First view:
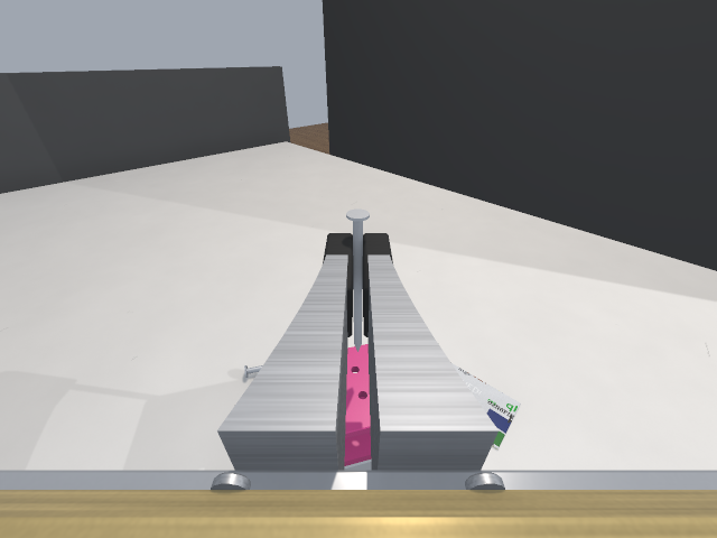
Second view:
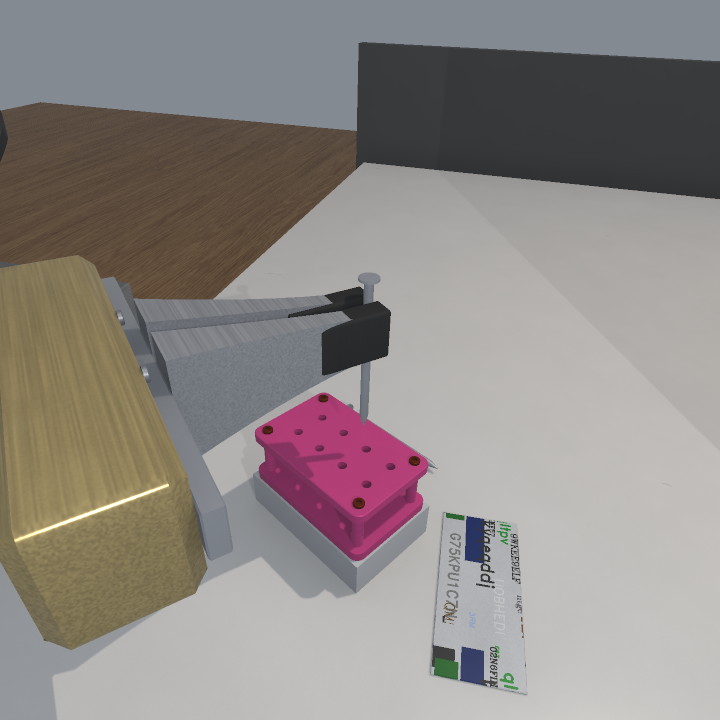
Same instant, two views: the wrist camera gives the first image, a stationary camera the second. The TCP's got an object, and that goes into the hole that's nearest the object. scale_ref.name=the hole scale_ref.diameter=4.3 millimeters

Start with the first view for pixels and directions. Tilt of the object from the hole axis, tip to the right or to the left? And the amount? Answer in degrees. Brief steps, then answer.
Tip at (357, 351)
50 mm back along its center line: (357, 259)
If it were straight, that would be at (357, 259)
The difference has a component of 0.0 px to the left
At about 2.69 px/mm, that's 0.0 / 2.69 = 0.0 mm
Its top leans asin(0.0 / 50) = 0° that way
Answer: 0°
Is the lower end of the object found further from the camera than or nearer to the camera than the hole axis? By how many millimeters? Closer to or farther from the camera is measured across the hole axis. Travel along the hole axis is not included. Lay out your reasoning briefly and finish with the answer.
The first view: tip at (357, 351), hole at (355, 369)
The second view: tip at (363, 424), hole at (366, 449)
Let g be the gap along the axis, d the offset away from the first view's camera, and s the offset to the right in the first view
s ≈ 1.4 mm
In the first view it looks 8.1 mm out along the axis: 0.62 g + 0.78 d - 0.01 s = 8.1
In the second view it looks -1.6 mm across the axis (right is positive): 0.84 d + 0.55 s = -1.6
Solving: g = 16.6 mm, d = -2.8 mm
Answer: Nearer, 2.8 mm
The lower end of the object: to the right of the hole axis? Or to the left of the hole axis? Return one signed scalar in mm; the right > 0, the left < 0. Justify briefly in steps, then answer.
Tip at (357, 351), hole at (355, 369)
Gap along the axis ≈ 16.6 mm
Pushed straight in, it lands at (357, 374)
Its miss has a component of 2.8 px to the right
Scale that way ≈ 2.03 px/mm
Offset = 2.8 / 2.03 = 1.4 mm
Answer: 1.4
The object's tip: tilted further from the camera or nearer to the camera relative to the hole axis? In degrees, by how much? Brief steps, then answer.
If it were straight, the object would be seen about 41° from end-on
It's seen about 41° from end-on
Its top leans 41 - 41 = 0°
Answer: 0°
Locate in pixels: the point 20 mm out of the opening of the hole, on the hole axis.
(354, 341)
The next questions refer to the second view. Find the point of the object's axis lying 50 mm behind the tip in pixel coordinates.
(367, 322)
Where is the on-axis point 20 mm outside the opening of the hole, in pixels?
(367, 414)
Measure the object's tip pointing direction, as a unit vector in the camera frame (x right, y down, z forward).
[-0.03, 0.83, 0.56]
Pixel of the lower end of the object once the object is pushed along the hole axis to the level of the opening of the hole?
(362, 453)
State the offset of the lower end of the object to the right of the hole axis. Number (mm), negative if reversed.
-1.6
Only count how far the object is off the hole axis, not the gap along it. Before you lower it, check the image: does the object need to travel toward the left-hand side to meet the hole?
No
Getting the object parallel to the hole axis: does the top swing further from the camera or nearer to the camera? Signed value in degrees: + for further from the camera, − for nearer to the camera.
0
